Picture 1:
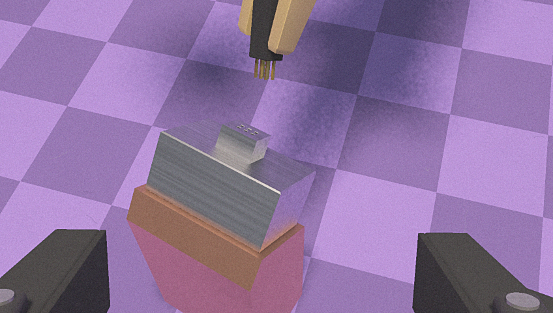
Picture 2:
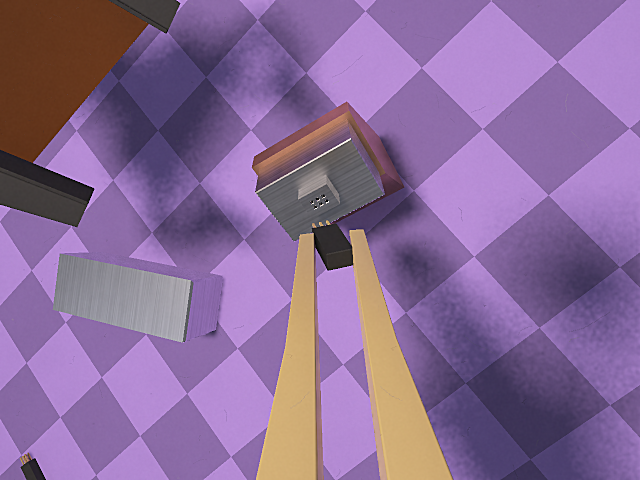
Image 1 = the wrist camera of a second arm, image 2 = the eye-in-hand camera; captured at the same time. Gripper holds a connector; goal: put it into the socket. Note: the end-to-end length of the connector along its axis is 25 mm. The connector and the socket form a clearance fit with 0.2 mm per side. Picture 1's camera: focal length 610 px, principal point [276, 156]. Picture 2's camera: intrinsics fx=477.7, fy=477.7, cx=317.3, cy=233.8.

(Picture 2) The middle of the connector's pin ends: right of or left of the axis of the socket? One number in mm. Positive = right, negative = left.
0.0
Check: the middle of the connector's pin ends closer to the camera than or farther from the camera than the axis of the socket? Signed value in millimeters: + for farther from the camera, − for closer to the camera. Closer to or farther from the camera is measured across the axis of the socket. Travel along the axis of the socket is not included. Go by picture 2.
0.0
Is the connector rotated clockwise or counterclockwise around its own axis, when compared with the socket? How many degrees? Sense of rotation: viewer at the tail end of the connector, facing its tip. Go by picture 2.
clockwise, 27°
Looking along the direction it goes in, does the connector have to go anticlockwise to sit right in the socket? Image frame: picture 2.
Yes
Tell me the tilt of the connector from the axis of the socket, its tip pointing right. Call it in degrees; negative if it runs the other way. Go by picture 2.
-13
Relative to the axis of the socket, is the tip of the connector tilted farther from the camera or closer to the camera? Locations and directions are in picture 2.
farther
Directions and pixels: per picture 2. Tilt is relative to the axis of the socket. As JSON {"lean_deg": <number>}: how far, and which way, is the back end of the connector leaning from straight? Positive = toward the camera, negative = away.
{"lean_deg": 7}
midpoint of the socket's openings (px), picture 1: [247, 129]
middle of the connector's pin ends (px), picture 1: [263, 78]
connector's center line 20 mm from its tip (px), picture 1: [269, 10]
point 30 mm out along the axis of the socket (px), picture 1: [277, 38]
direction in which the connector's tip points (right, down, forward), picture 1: [-0.09, 0.96, 0.25]
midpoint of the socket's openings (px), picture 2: [319, 201]
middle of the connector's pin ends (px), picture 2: [320, 226]
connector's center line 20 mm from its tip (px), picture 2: [336, 252]
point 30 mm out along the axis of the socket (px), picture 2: [321, 247]
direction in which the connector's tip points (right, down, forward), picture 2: [-0.24, -0.43, 0.87]
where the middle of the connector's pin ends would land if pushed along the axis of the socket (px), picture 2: [319, 201]
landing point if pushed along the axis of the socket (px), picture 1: [247, 129]
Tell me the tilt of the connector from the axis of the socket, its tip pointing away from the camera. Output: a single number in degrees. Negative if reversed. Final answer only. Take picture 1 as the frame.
-6
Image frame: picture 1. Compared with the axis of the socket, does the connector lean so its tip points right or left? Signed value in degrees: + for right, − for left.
+13
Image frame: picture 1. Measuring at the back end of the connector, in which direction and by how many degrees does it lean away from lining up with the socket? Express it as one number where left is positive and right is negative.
+13°
